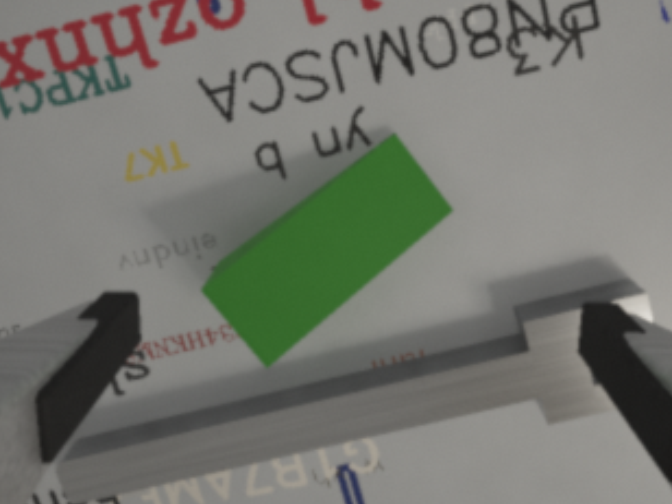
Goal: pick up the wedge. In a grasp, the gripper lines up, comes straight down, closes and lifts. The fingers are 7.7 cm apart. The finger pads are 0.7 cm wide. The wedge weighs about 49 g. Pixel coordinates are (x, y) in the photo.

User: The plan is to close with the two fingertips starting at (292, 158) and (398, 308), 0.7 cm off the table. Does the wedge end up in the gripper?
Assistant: Yes.
